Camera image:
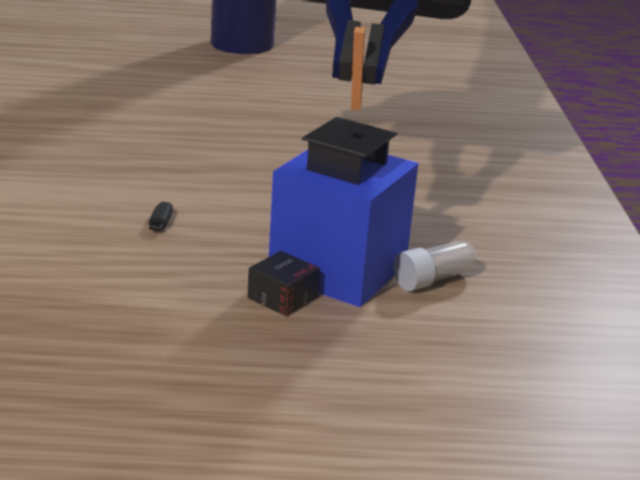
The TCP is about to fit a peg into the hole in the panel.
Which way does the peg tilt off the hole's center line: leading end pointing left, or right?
Right
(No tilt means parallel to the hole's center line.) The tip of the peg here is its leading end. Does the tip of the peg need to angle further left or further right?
Further left
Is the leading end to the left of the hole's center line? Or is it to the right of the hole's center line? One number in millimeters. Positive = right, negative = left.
-2.4
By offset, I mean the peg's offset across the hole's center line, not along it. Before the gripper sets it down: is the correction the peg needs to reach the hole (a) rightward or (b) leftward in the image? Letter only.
a
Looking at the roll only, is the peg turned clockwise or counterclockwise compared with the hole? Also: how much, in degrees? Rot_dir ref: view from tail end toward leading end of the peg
Hard to tell from this view: probably between 6 degrees counterclockwise and 40 degrees counterclockwise. I'd look again from closer, or from another side.
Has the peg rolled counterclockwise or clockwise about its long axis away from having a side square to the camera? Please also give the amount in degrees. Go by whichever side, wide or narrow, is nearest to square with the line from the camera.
Hard to tell from this view: probably between 20 degrees clockwise and 14 degrees counterclockwise. I'd look again from closer, or from another side.
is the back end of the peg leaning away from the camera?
no
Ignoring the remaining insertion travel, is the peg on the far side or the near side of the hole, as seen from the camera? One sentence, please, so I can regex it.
It is on the far side.
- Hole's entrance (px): (357, 135)
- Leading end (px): (356, 107)
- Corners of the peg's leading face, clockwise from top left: (352, 103), (361, 104), (360, 110), (350, 109)
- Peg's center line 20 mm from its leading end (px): (357, 74)
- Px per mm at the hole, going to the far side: 0.7
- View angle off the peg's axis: 65 degrees
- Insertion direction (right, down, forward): [-0.07, 0.88, 0.47]
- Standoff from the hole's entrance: 15.7 mm
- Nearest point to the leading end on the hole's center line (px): (360, 109)
